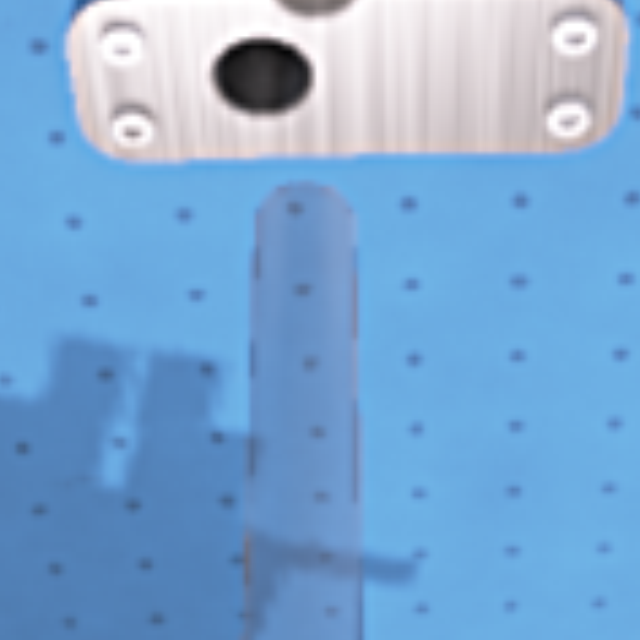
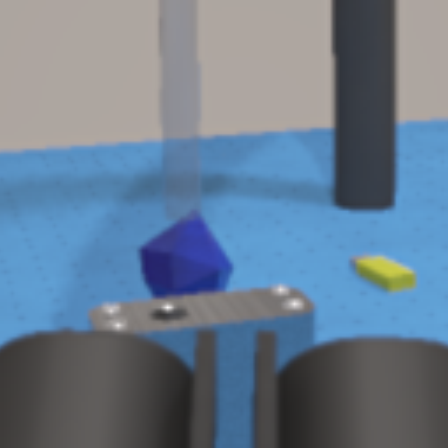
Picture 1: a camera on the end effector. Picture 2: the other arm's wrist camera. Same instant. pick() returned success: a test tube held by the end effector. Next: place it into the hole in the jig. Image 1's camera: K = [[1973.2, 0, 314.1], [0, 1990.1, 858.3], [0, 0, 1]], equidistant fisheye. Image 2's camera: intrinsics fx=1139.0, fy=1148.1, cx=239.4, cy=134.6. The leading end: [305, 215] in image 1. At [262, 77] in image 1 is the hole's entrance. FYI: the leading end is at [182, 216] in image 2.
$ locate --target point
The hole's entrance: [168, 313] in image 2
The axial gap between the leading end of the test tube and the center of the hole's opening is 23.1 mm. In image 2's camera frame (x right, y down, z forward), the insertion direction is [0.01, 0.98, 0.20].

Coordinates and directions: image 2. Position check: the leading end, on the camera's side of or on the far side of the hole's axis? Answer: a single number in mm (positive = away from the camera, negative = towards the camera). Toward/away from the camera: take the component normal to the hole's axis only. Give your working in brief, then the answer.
Image 2: leading end at [182, 216], hole at [168, 313]
Image 1: leading end at [305, 215], hole at [262, 77]
Let g be the gap along the axis, d the offset away from image 2's camera, and s the offset to the right in image 2
s ≈ 3.9 mm
In image 2 it looks 22.6 mm out along the axis: 0.94 g + 0.35 d = 22.6
In image 1 it looks 12.3 mm out along the axis: 0.61 g - 0.78 d + 0.1 s = 12.3
Solving: g = 23.0 mm, d = 2.7 mm
Final answer: 2.7
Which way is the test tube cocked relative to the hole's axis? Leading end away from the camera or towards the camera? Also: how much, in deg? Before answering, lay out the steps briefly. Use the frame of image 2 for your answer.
If it were straight, the test tube would be seen about 74° from end-on
It's seen about 74° from end-on
Its back end leans 74 - 74 = 0°
Final answer: 0°
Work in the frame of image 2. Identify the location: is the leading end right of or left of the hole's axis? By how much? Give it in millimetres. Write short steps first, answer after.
Leading end at [182, 216], hole at [168, 313]
Gap along the axis ≈ 23.1 mm
Pushed straight in, it lands at [184, 308]
Its miss has a component of 15.9 px right
Scale that way ≈ 4.11 px/mm
Offset = 15.9 / 4.11 = 3.9 mm
Final answer: 3.9 mm right
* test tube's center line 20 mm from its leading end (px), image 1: [304, 375]
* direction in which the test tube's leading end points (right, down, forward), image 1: [0.00, -0.87, 0.50]
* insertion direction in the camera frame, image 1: [0.00, -0.87, 0.50]
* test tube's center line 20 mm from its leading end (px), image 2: [180, 135]
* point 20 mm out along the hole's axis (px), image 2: [166, 233]
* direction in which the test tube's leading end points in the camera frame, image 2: [0.01, 0.98, 0.20]
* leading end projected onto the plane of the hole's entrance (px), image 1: [305, 60]
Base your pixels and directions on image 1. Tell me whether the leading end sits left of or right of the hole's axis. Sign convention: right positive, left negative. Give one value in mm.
4.3
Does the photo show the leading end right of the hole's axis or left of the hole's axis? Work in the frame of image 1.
right
